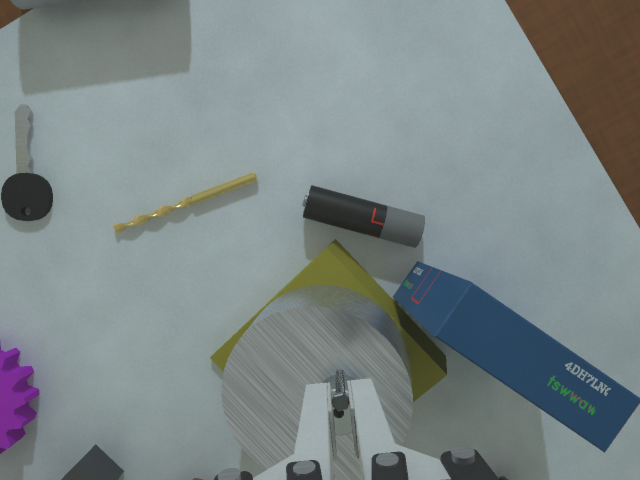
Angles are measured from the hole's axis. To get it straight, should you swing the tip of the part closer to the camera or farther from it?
closer
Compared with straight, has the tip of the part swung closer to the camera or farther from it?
farther
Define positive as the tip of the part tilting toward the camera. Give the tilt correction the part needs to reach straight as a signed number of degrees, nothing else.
7
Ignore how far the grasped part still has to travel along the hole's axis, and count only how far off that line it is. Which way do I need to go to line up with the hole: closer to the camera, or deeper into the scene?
Deeper into the scene.
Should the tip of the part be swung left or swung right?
It should be swung right.
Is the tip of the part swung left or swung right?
It's swung left.
